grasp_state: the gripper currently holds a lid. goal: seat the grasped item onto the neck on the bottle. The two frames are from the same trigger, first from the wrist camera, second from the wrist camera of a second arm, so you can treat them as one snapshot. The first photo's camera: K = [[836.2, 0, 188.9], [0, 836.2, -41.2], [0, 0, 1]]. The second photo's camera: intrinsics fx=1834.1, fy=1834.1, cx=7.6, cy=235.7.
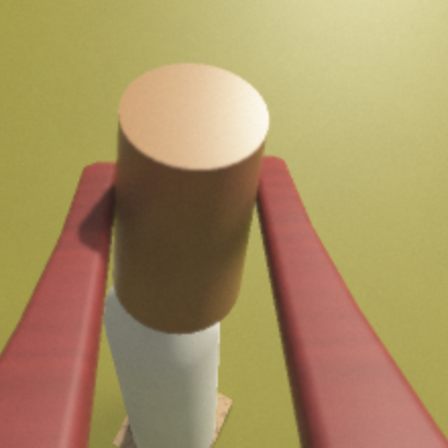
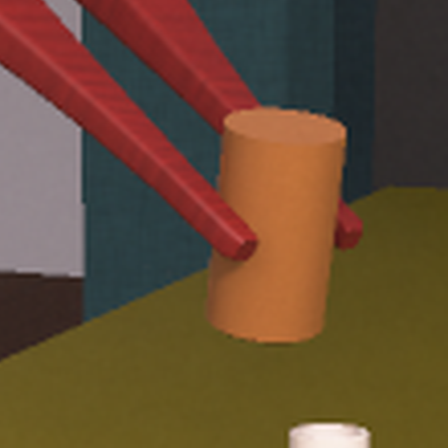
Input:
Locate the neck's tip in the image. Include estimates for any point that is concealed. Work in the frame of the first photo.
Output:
(155, 253)
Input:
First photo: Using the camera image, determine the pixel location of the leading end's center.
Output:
(176, 276)
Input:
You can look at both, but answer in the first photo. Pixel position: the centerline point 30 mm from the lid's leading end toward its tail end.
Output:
(193, 119)
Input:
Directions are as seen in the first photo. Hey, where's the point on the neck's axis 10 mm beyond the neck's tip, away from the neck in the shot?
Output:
(153, 227)
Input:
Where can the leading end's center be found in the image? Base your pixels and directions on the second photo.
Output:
(263, 320)
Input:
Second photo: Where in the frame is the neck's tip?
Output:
(328, 431)
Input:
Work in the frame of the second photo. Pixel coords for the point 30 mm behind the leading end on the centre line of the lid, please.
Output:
(284, 134)
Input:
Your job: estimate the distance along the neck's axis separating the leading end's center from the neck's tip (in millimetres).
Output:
16 mm
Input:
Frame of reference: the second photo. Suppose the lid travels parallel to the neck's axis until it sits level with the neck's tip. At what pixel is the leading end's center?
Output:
(265, 425)
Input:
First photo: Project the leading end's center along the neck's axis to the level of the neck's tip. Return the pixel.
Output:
(179, 316)
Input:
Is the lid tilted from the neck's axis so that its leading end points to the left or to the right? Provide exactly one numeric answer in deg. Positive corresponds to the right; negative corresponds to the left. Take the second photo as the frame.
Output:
-6.7
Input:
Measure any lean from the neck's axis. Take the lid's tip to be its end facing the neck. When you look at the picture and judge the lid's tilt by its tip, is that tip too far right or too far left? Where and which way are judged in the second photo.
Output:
The tip is too far left.
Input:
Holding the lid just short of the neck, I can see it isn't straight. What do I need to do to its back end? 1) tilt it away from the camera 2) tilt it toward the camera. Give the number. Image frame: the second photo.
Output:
1
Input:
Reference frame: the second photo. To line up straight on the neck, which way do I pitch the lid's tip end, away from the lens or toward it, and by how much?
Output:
Toward the lens, 14.7°
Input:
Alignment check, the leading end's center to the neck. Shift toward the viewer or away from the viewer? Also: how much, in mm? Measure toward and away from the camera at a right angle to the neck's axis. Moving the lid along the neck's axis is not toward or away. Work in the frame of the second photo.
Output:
Toward, 5 mm
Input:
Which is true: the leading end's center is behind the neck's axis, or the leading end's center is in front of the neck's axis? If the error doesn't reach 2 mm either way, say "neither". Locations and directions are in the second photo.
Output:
Behind
